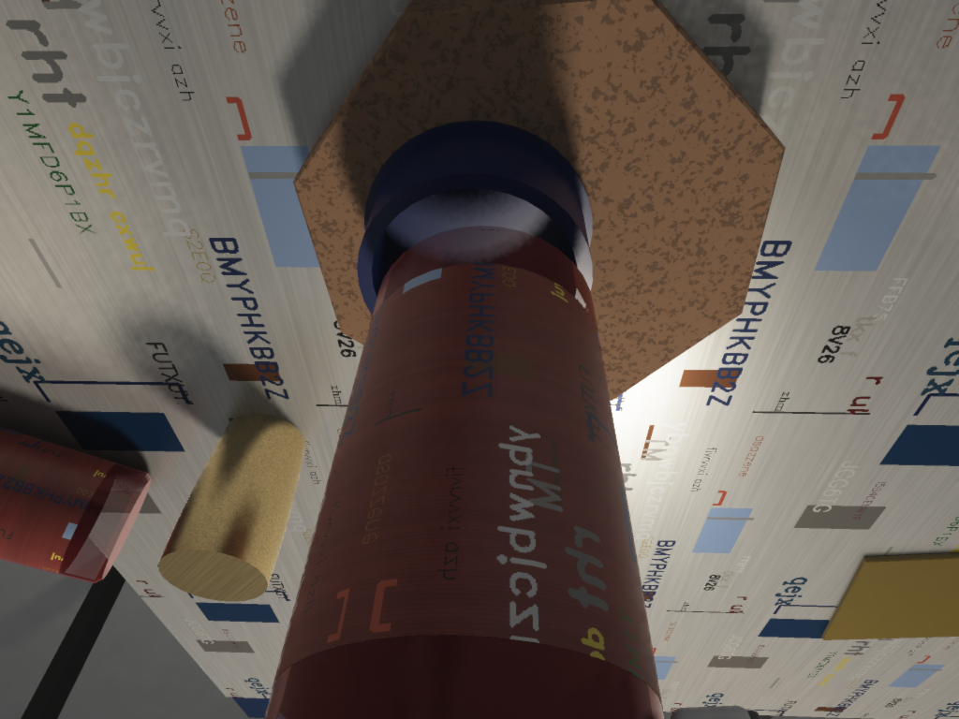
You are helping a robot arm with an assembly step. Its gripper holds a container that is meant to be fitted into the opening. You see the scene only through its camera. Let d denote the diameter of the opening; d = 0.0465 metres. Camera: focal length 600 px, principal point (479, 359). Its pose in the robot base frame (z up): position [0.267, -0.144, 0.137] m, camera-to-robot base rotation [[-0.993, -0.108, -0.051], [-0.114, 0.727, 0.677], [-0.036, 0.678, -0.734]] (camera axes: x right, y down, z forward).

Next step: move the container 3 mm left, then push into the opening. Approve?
Yes. It's already straight, so go ahead.

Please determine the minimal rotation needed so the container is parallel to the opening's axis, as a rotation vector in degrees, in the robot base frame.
[0, 0, 0]

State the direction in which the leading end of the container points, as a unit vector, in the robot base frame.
[0.00, 0.00, -1.00]

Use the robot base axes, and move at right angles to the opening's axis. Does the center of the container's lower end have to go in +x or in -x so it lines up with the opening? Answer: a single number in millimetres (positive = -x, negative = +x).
-3

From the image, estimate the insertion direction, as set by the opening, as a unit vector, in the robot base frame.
[0.00, 0.00, -1.00]
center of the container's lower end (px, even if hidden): (484, 315)
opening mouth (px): (474, 283)
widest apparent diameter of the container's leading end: 196 px
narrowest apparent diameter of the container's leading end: 153 px
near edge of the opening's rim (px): (479, 188)
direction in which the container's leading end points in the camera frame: [0.04, -0.68, 0.73]
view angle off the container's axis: 39°
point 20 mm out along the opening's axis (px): (470, 341)
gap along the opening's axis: 11 mm
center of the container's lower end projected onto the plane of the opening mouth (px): (486, 284)
